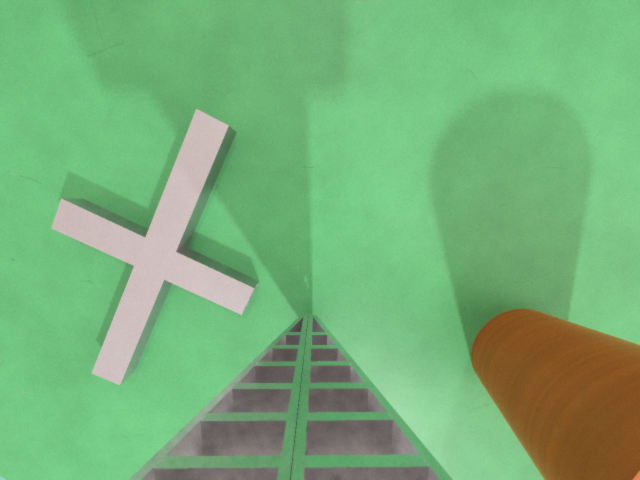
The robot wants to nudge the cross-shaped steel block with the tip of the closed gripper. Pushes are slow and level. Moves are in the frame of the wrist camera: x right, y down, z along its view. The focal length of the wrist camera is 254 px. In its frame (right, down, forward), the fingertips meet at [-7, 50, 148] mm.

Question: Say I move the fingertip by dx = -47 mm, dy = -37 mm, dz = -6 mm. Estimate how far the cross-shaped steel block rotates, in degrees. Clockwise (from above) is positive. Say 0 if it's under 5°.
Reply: -13

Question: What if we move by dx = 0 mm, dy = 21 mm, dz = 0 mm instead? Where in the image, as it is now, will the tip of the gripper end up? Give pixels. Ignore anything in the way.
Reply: [308, 361]
